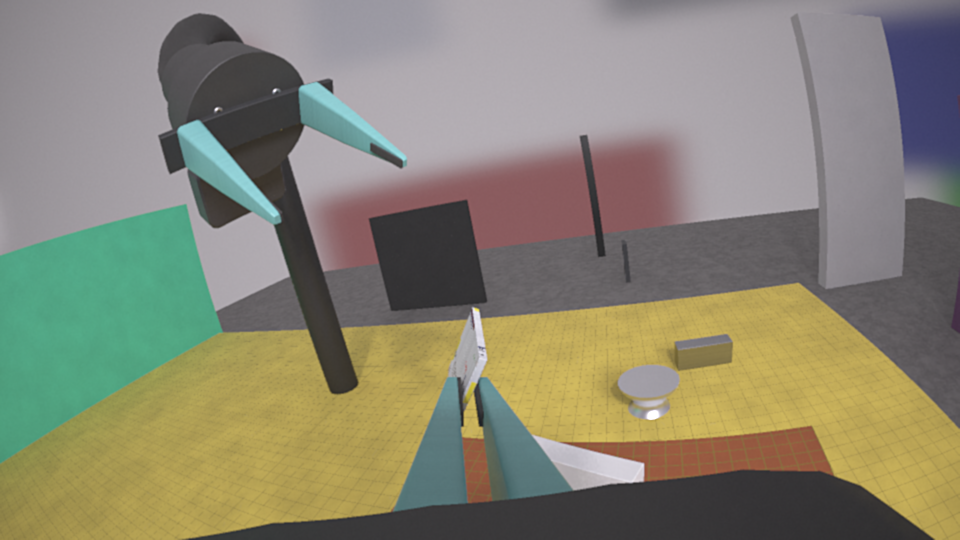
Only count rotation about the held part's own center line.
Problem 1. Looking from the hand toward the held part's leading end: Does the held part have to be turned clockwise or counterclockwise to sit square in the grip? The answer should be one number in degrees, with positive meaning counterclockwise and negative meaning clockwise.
18
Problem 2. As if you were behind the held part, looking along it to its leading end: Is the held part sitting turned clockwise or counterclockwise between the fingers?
clockwise
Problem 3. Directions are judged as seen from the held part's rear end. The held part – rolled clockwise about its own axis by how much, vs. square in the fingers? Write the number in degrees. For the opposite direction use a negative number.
18
